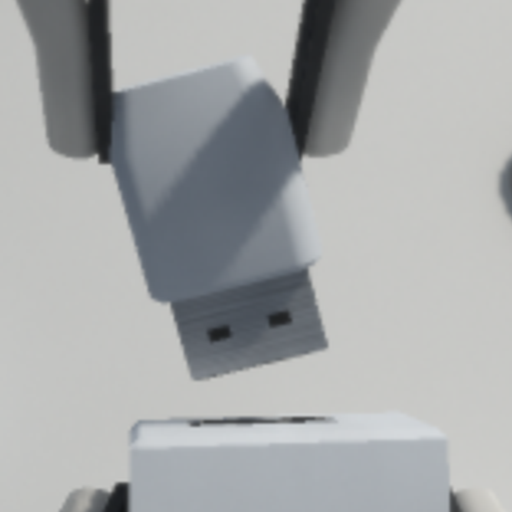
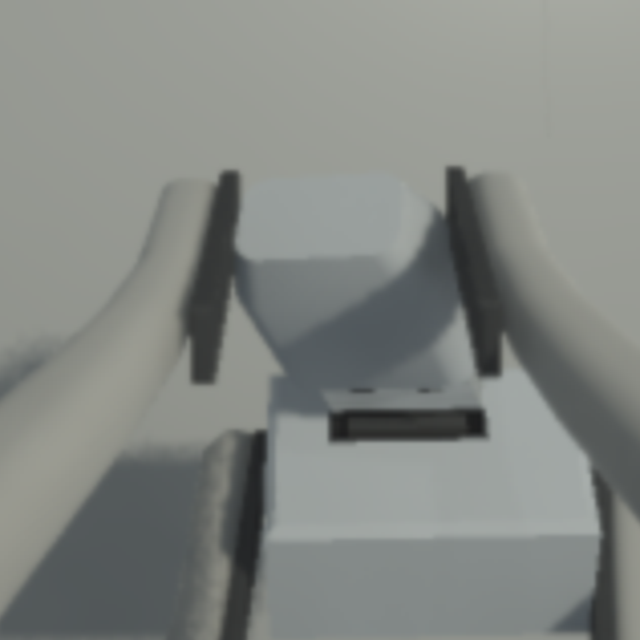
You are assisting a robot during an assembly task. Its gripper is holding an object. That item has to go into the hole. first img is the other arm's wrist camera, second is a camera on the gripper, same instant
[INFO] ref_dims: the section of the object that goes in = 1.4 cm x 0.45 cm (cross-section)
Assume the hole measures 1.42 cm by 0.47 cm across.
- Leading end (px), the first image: (261, 359)
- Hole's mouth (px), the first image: (261, 421)
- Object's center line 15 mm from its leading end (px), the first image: (222, 218)
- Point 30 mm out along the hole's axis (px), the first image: (255, 129)
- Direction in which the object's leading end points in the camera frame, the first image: [0.25, 0.94, 0.22]
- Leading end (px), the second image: (408, 386)
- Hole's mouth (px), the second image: (407, 417)
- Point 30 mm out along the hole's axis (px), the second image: (410, 182)
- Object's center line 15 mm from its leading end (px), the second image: (366, 306)
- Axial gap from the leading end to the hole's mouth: 6 mm
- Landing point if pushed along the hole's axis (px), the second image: (408, 431)
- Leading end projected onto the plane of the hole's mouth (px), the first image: (262, 422)
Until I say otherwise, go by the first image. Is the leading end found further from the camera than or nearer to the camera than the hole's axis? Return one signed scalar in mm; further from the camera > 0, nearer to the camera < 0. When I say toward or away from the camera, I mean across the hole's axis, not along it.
-2
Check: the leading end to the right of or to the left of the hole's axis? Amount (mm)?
0 mm
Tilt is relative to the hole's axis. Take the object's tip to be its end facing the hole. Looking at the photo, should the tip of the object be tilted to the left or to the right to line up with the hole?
To the left.
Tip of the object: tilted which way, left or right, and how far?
14° to the right
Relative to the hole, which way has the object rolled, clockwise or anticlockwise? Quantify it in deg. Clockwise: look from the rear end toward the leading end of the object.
9 degrees clockwise
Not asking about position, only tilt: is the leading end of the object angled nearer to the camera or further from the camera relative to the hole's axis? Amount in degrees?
14 degrees further
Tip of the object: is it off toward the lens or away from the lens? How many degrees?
Away from the lens, 14°
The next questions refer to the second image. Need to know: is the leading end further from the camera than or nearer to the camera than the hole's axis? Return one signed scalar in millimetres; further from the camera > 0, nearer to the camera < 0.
-2
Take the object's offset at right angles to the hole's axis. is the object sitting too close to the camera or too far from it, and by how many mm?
too close to the camera, 2 mm
